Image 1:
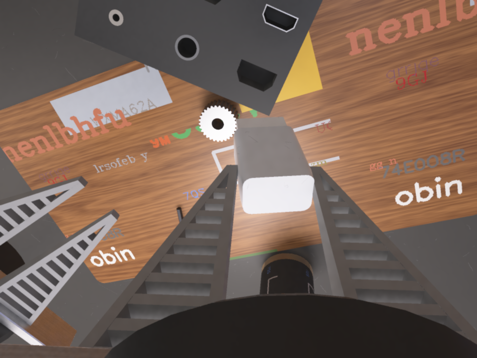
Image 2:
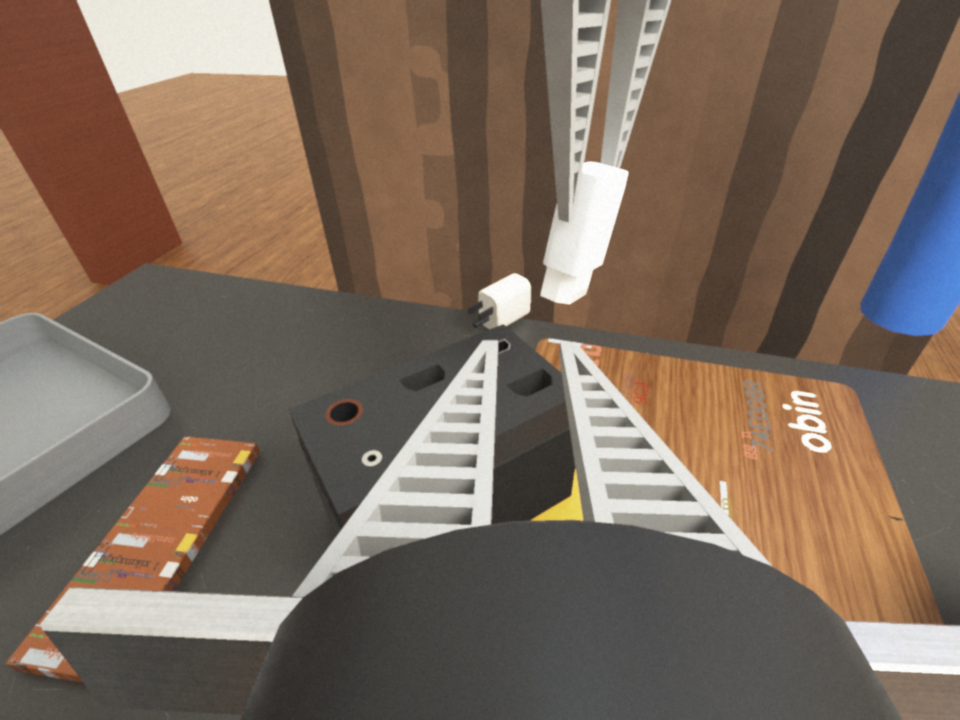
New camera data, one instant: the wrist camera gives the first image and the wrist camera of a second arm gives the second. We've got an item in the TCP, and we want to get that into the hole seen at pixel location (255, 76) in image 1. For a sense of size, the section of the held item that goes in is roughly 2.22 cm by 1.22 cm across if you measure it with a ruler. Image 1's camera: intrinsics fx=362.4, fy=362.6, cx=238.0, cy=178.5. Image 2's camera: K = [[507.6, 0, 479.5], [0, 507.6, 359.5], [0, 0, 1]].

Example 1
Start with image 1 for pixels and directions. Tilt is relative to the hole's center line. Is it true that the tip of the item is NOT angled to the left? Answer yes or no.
no
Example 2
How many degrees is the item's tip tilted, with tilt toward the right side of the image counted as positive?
-12°
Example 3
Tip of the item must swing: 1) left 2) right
2
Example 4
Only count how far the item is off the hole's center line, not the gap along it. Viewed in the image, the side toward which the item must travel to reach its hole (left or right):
Left
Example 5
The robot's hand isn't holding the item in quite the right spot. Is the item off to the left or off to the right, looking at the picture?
It's off to the right.
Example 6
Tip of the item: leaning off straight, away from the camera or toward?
Toward
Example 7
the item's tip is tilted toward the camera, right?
yes
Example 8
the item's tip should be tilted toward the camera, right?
no
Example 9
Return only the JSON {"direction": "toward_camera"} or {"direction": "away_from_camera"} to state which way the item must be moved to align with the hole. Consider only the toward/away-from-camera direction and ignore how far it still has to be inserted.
{"direction": "toward_camera"}
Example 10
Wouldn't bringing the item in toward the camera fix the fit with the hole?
Yes
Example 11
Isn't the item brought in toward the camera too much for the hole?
No
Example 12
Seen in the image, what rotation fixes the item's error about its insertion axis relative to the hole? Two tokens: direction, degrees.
clockwise 21
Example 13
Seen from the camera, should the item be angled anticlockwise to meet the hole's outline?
No
